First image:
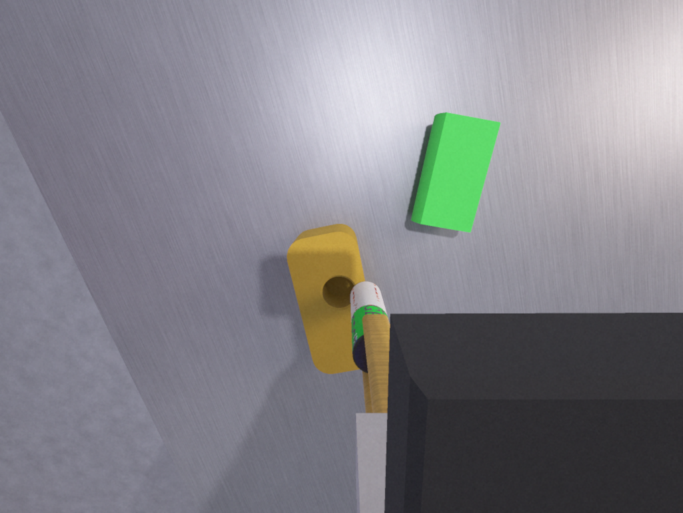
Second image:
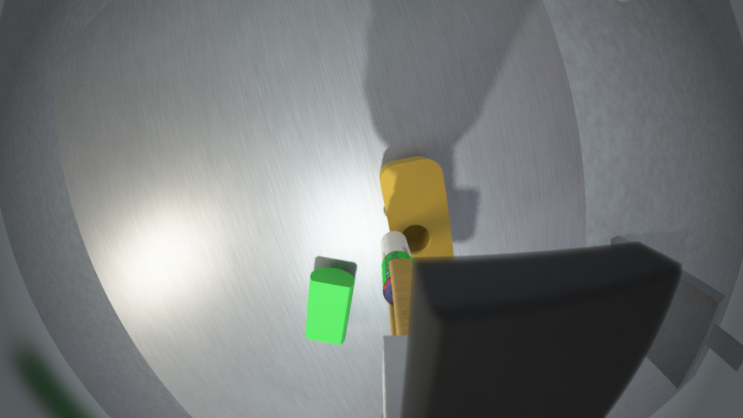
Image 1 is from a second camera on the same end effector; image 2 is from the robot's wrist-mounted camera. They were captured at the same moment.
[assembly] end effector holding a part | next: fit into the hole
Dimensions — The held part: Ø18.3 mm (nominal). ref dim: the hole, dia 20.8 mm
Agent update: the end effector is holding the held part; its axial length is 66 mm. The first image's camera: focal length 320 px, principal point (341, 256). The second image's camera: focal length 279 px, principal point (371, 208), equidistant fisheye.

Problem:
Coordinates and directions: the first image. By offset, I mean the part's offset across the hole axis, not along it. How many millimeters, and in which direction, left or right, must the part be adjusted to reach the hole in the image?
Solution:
16.2 mm, left
